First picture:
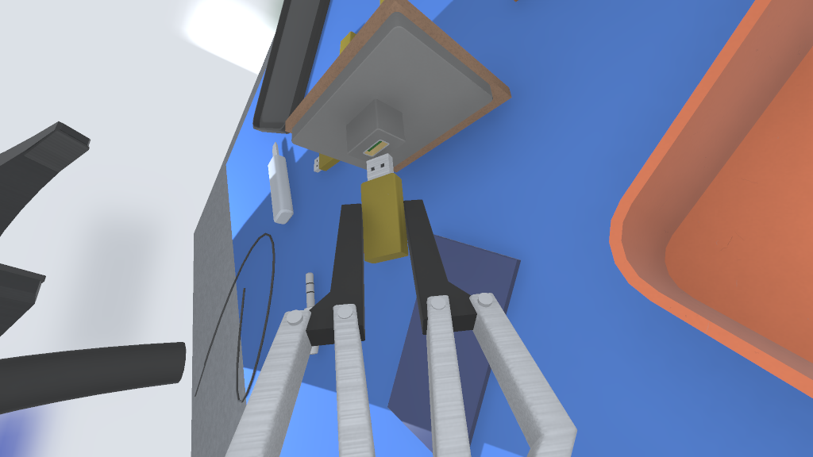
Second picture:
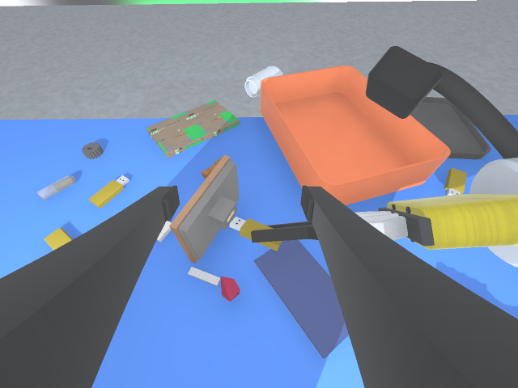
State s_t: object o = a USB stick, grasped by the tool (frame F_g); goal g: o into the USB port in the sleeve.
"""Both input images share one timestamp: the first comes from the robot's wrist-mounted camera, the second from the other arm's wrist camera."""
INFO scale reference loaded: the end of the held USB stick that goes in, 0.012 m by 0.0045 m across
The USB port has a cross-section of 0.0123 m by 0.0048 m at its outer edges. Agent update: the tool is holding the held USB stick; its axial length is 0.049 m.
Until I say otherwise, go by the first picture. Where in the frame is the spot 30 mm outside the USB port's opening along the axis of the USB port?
[380, 207]
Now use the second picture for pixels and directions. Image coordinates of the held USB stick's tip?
[232, 221]
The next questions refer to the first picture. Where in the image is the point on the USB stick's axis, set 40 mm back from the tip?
[384, 238]
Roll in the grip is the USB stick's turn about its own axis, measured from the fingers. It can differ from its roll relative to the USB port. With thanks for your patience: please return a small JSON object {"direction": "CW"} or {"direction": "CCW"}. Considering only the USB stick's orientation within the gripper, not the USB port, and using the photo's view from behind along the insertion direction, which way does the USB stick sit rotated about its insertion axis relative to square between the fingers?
{"direction": "CCW"}
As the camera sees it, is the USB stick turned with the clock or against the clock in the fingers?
against
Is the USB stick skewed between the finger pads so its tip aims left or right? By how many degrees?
right, 0.4°
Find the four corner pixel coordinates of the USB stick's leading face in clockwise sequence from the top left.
[366, 160], [387, 152], [392, 157], [371, 164]
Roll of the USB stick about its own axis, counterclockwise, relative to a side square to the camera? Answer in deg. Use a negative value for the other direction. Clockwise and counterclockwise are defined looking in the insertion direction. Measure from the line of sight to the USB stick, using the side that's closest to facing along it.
+29.1
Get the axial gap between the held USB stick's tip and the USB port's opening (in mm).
3 mm
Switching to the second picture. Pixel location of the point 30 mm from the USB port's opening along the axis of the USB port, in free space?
[259, 228]
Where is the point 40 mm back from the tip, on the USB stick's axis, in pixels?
[271, 238]
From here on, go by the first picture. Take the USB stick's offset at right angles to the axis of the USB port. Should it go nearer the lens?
Yes
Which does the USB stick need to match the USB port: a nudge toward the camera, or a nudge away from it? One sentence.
It needs a nudge toward the camera.
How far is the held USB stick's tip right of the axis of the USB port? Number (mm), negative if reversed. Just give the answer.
+1
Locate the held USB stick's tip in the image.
[379, 158]
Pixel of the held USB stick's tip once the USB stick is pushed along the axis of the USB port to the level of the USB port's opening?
[378, 153]
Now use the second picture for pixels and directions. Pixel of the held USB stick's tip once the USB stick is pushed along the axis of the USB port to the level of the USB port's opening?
[229, 220]
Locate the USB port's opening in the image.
[230, 216]
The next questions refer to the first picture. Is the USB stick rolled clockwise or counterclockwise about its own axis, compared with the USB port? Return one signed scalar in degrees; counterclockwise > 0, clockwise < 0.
-20.5
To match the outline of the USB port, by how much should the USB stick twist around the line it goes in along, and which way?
Anticlockwise, 20.5°.
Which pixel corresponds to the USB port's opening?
[375, 148]
